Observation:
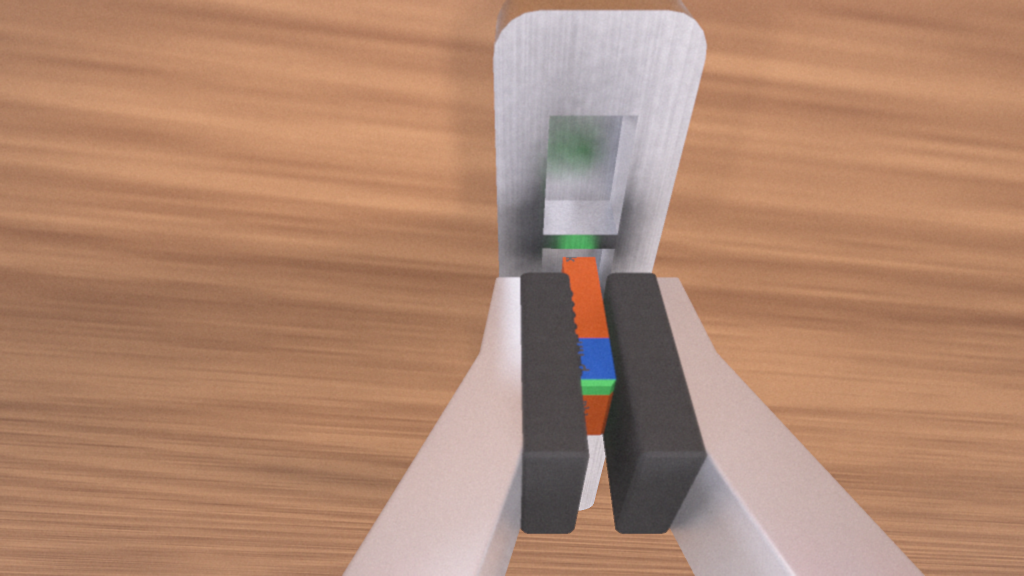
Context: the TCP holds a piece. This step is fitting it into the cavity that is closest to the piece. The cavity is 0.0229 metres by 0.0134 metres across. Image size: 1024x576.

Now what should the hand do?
It's lined up and straight, so push it straight in.

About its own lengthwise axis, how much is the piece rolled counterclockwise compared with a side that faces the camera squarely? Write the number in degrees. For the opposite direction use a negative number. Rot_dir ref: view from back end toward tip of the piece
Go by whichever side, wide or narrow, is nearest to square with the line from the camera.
-10

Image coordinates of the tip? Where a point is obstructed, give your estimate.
[575, 284]

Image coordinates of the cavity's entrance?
[573, 292]

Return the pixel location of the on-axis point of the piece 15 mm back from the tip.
[582, 343]

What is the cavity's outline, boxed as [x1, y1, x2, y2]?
[538, 248, 614, 329]

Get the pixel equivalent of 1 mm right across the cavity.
5.0

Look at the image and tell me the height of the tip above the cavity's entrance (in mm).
0

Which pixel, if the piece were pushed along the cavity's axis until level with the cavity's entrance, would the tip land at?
[575, 283]
